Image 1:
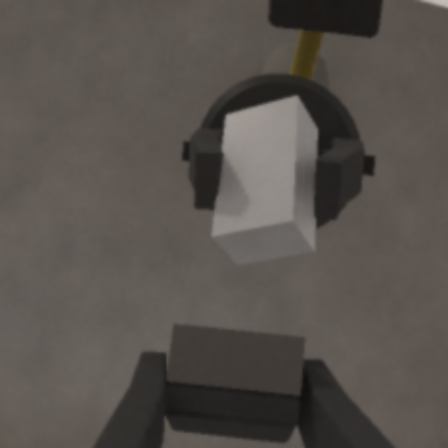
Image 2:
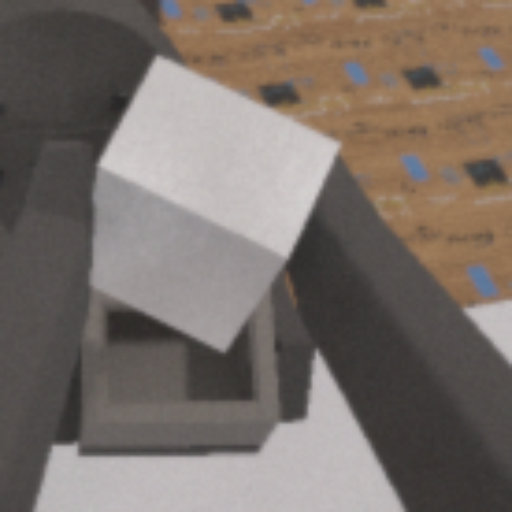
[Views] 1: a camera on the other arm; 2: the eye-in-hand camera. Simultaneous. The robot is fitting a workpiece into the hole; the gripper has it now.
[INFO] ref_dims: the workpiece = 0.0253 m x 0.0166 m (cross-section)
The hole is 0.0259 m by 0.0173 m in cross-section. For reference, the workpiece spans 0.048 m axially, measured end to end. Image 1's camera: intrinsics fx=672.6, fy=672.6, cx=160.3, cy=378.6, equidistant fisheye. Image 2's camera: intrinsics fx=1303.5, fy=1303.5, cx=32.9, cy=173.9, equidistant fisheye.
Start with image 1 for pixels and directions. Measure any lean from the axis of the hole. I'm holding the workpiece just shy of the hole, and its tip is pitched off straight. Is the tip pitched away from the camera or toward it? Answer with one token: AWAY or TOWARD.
TOWARD
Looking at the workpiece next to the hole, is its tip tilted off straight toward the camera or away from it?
Its tip is tilted off toward the camera.
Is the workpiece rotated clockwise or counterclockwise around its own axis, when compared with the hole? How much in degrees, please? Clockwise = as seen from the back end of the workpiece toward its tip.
Clockwise, 28 deg
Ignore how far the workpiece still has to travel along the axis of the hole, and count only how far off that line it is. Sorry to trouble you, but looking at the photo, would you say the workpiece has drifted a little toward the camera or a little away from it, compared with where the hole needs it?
toward
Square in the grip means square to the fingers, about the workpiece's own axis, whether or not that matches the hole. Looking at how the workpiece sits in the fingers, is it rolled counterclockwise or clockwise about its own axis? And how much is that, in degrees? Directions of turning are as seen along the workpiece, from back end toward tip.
Clockwise, 25 deg
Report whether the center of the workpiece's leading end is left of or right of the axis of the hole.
Right
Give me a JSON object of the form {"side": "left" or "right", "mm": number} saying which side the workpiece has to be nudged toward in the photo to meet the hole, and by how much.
{"side": "left", "mm": 4.2}
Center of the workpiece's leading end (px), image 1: x=263, y=244
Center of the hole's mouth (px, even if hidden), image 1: x=238, y=345
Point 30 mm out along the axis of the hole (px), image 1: x=248, y=248
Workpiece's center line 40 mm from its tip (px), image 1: x=270, y=140
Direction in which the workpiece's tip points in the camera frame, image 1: [-0.14, 0.93, -0.34]
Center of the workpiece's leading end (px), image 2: x=174, y=270
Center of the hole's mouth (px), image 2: x=179, y=352
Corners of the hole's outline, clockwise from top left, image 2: x=105, y=307, x=248, y=306, x=254, y=398, x=107, y=400
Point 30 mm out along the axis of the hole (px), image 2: x=201, y=288
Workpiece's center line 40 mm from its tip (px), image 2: x=211, y=178
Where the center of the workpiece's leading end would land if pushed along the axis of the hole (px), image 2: x=155, y=336
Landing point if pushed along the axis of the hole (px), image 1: x=254, y=343
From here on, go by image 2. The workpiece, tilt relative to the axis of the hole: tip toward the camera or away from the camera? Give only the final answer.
Away
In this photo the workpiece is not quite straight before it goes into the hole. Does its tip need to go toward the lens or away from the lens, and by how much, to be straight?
Toward the lens, 6°
